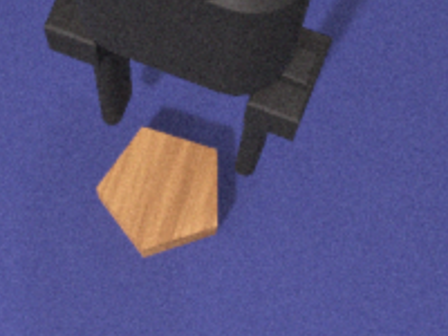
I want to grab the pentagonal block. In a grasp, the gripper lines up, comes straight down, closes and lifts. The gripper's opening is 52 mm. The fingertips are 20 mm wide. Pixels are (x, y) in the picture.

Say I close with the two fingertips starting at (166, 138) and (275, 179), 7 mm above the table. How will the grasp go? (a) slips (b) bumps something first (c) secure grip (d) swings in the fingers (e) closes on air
b
